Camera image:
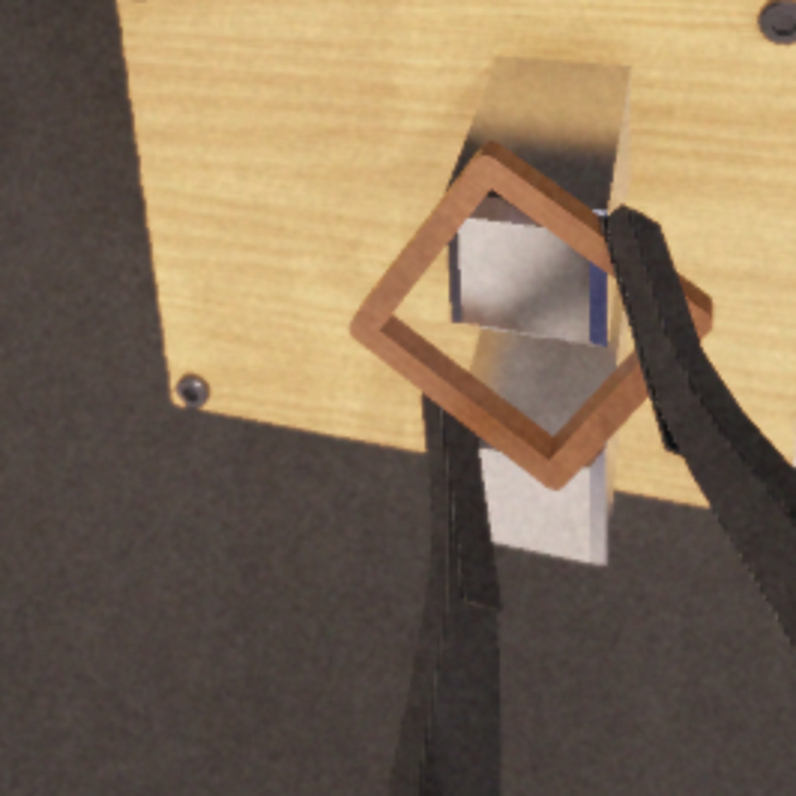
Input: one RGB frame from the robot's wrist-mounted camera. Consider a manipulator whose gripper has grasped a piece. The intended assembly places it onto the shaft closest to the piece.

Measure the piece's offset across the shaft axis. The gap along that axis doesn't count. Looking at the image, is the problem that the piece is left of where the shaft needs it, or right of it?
It's right of it.
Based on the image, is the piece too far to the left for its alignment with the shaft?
No
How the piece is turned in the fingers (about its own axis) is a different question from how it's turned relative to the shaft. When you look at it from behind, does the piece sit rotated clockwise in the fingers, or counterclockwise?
counterclockwise
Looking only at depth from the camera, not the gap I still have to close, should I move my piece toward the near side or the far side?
Toward the near side.
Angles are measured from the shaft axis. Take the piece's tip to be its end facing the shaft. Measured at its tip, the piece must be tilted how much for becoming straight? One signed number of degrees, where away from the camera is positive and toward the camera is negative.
-6.6°
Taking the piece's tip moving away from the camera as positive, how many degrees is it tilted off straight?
6.6°
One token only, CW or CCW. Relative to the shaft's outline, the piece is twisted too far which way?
CW
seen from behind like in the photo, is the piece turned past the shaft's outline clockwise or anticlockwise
clockwise
